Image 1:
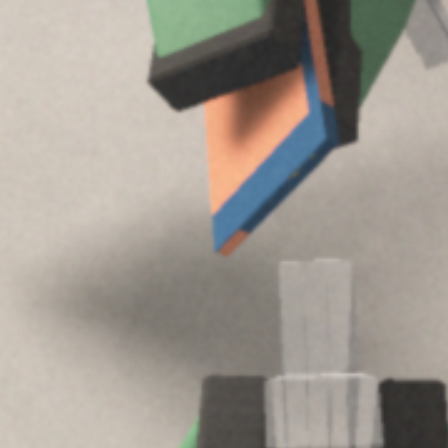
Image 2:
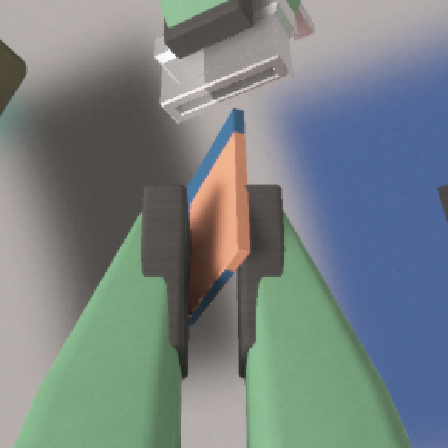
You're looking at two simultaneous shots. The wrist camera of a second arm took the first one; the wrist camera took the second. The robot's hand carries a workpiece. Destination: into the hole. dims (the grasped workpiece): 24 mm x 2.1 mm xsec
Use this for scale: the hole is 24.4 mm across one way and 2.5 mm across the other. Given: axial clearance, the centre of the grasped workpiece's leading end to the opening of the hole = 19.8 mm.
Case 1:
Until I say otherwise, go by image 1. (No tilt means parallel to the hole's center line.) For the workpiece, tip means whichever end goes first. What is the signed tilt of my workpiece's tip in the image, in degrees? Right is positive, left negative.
4°
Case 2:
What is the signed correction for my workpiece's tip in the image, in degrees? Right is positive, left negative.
-4°
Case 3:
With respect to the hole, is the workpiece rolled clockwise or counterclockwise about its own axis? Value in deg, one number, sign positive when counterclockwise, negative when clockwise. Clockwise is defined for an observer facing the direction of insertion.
38
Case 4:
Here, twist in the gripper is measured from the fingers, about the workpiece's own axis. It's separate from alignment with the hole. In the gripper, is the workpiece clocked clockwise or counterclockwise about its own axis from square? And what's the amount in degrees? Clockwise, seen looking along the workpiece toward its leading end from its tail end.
clockwise, 23 degrees
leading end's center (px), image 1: (273, 202)
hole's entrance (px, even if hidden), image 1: (315, 335)
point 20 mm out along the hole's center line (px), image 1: (309, 201)
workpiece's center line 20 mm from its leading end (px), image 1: (261, 91)
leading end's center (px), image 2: (213, 150)
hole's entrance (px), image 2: (225, 92)
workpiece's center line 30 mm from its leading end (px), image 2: (213, 280)
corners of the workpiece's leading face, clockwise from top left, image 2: (233, 106), (243, 110), (196, 188), (187, 186)
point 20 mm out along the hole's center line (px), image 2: (226, 163)
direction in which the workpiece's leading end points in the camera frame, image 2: [0.00, -0.74, 0.68]
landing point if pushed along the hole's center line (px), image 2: (213, 80)
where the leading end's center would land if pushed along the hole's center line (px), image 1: (276, 335)
